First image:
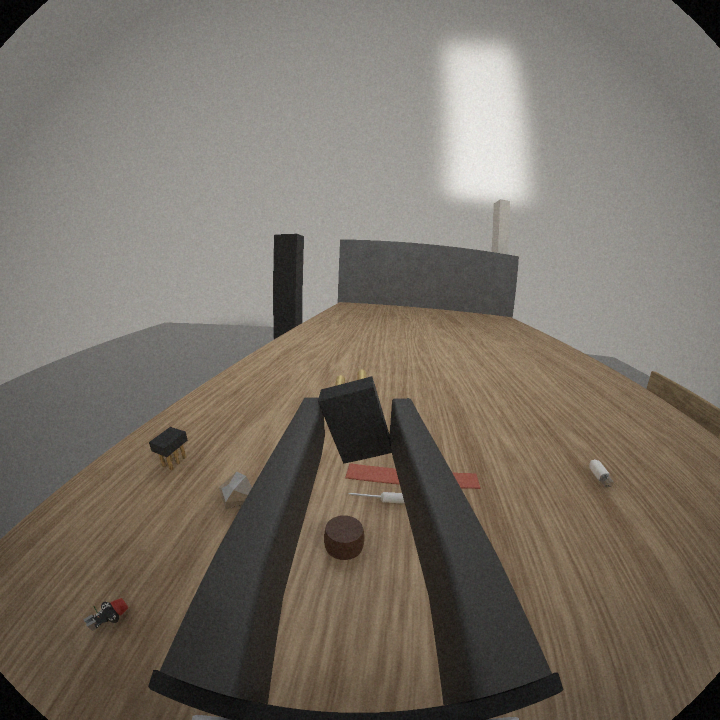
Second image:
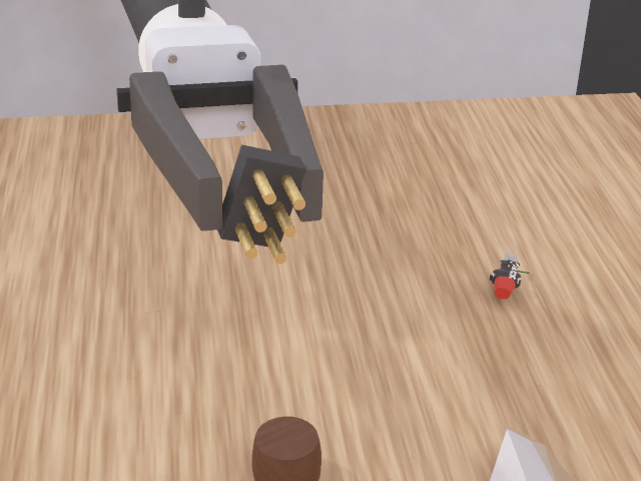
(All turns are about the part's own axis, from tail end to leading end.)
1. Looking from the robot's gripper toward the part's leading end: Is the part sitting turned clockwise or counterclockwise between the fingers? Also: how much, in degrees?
17 degrees counterclockwise
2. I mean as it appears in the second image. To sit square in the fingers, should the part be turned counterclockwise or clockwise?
counterclockwise
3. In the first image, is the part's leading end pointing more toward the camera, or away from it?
away
